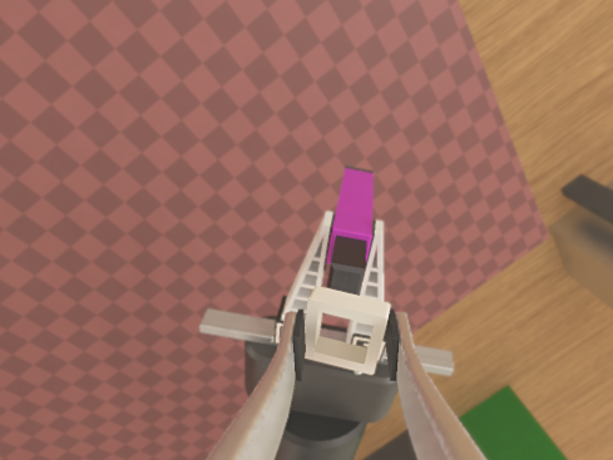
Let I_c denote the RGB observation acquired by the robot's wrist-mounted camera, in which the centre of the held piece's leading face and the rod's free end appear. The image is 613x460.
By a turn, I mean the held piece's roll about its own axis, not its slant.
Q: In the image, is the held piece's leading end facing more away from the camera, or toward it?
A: Away

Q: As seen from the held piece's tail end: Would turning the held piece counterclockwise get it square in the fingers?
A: Yes

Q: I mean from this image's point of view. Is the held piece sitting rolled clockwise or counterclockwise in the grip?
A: Clockwise

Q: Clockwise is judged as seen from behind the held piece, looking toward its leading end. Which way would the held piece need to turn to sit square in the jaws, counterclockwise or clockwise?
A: Counterclockwise
